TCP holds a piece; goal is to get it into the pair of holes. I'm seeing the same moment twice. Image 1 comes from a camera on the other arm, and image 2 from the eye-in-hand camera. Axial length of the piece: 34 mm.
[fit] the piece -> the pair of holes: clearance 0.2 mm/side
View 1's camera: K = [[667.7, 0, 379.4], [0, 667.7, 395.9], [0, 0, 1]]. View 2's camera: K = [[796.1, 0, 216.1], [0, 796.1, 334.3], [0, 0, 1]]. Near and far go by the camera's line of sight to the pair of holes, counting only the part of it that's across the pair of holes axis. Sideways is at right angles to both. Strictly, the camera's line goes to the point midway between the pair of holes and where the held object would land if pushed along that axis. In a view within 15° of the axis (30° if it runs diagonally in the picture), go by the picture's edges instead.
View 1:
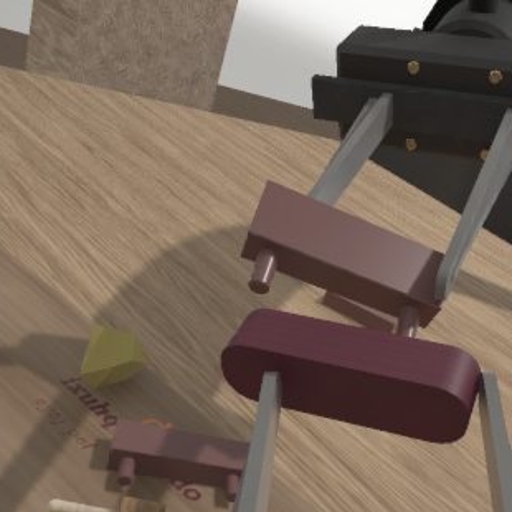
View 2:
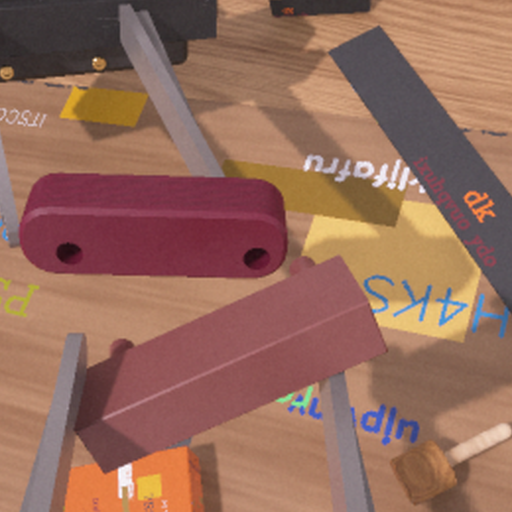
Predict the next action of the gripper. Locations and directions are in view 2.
Swing the piece's back end 6.2° left and 13.6° to the far side, pivoting on its leading end. Roll it 24.8° clockwise, as seen from its back end. Shift the piece 11.7 mm left and 1.4 mm to the near side. Then slide it straight in.

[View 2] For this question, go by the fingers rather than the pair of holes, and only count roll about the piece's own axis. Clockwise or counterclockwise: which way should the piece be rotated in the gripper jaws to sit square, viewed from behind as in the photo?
Clockwise
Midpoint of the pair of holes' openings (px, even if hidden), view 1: [352, 358]
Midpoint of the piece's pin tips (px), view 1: [333, 317]
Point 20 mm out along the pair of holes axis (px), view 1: [375, 312]
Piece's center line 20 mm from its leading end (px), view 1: [347, 264]
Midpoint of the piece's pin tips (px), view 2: [211, 308]
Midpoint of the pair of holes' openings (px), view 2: [163, 256]
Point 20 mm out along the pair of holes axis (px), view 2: [158, 311]
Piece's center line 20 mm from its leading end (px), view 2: [222, 354]
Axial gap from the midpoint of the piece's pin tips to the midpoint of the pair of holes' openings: 16.7 mm
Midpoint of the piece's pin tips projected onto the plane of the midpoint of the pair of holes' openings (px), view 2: [211, 263]
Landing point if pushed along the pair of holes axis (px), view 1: [311, 354]

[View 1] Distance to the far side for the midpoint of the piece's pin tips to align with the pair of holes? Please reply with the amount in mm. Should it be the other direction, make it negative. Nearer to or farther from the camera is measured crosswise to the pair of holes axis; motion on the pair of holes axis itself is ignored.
-6.2
